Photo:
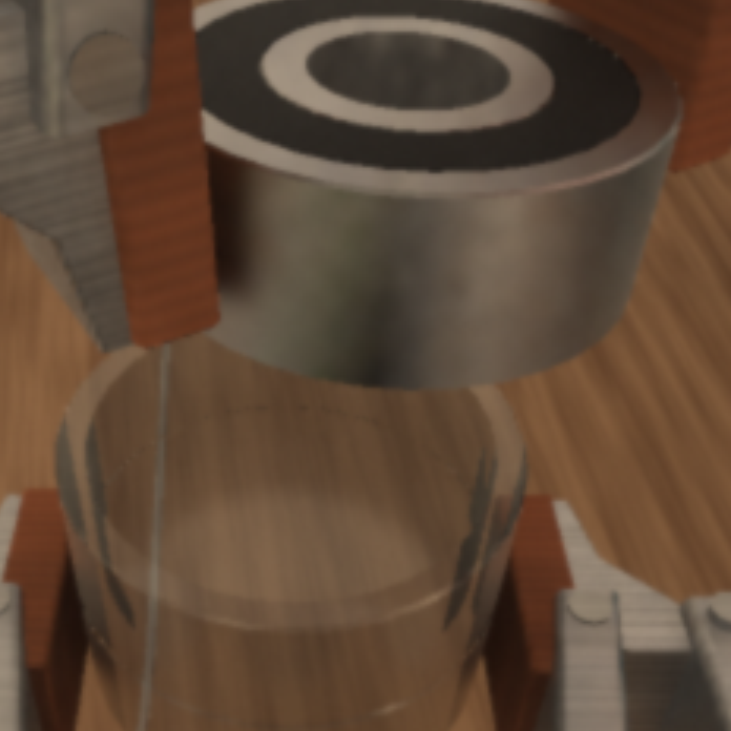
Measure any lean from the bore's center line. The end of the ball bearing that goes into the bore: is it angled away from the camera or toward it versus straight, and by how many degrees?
Toward the camera, 6°
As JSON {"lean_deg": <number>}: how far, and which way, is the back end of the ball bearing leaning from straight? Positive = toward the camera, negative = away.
{"lean_deg": -6}
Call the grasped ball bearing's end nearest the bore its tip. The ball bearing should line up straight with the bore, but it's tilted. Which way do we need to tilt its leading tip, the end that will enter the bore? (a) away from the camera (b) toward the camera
a
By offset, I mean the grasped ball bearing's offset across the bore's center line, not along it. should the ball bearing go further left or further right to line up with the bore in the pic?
further left
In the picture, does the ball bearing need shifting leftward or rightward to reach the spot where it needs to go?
It needs shifting leftward.
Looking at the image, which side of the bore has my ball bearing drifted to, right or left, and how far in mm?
Right, 8 mm
